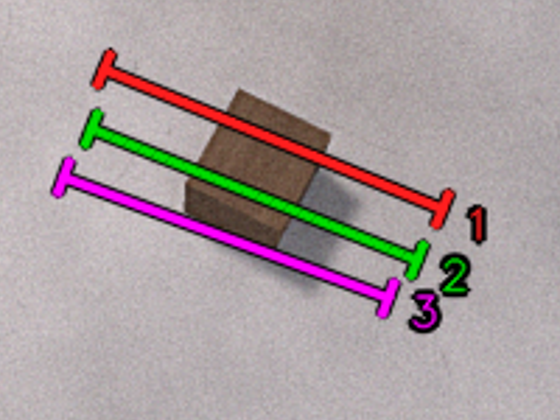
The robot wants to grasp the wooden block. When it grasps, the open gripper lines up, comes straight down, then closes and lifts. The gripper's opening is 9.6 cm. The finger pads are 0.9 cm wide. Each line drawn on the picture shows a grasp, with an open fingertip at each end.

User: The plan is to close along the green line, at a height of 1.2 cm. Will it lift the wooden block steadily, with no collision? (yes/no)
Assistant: yes
